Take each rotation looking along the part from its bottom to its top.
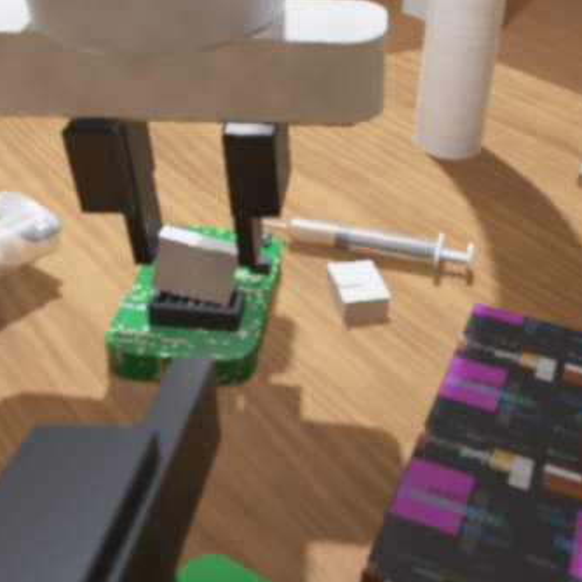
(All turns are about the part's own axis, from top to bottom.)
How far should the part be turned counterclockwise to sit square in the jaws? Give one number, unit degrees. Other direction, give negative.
6
